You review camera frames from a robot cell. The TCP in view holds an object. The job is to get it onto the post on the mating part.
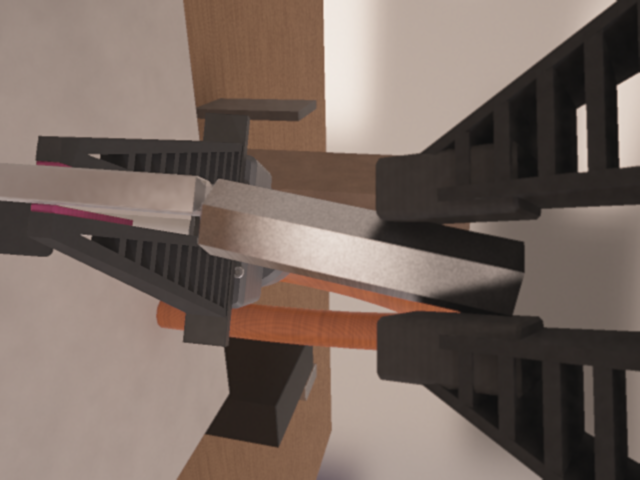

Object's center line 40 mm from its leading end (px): (457, 270)
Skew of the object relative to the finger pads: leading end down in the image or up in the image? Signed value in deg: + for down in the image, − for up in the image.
-13
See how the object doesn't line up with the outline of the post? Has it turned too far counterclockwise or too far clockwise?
clockwise
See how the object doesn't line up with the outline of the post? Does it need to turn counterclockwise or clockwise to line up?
counterclockwise
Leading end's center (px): (213, 217)
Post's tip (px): (208, 197)
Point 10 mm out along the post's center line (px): (264, 201)
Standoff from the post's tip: 2 mm
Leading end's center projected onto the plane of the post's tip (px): (198, 215)
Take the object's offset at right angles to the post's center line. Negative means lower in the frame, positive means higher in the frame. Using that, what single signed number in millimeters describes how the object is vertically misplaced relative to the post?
-3 mm
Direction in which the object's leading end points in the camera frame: [-0.96, -0.21, 0.16]
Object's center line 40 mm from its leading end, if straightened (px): (462, 237)
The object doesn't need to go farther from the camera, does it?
Yes, it does.
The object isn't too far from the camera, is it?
No, it isn't.
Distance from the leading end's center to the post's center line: 5 mm
